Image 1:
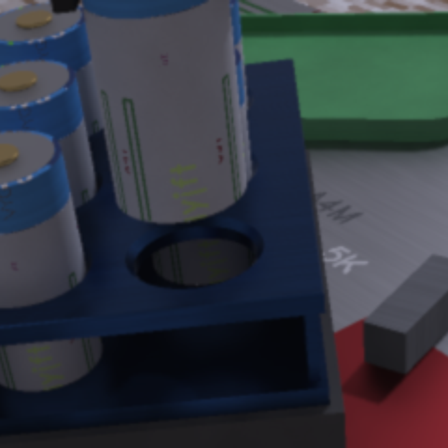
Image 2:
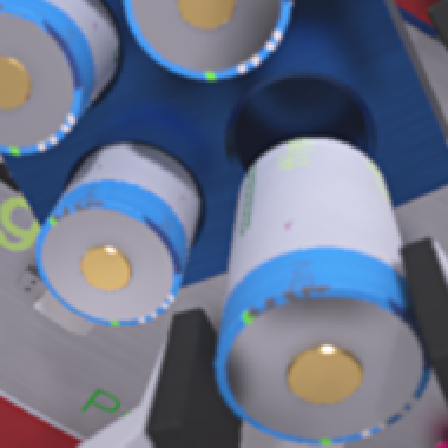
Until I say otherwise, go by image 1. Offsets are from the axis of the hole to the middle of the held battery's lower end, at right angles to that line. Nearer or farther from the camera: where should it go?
farther
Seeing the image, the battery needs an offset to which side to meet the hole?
The right
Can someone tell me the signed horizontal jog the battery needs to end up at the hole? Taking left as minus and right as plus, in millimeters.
+1.2 mm
